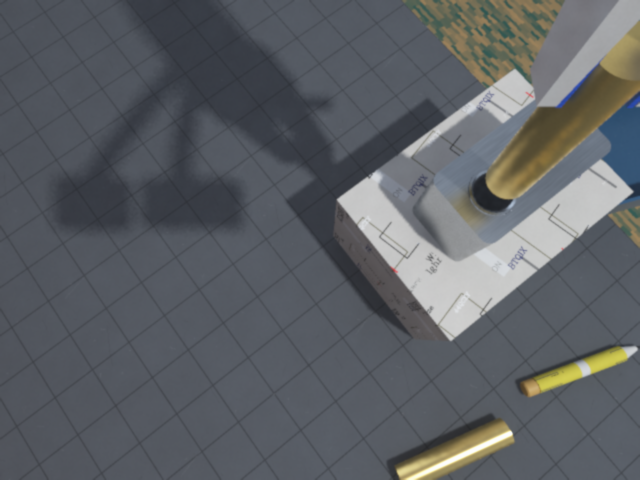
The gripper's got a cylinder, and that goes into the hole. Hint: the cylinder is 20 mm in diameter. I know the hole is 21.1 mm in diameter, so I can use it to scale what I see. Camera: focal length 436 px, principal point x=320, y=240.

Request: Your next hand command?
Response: Swing the cylinder's rear end 3 degrees down in the image, pivoting on its tip. Then guide it straight in.

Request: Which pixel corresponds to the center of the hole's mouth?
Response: x=494, y=190

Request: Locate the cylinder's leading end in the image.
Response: x=507, y=179

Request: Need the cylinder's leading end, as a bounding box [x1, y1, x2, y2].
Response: [485, 160, 528, 199]

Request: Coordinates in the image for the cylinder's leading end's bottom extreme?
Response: x=509, y=199

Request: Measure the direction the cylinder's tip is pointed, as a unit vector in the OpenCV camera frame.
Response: [0.04, 0.26, 0.96]

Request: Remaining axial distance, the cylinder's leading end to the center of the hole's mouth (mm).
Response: 15.5 mm

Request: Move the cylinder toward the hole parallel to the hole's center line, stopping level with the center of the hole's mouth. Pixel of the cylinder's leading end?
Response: x=494, y=190

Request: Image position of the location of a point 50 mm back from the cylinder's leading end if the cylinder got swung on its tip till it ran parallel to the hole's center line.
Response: x=563, y=131

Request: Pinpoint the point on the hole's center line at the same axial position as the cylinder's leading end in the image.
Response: x=507, y=180
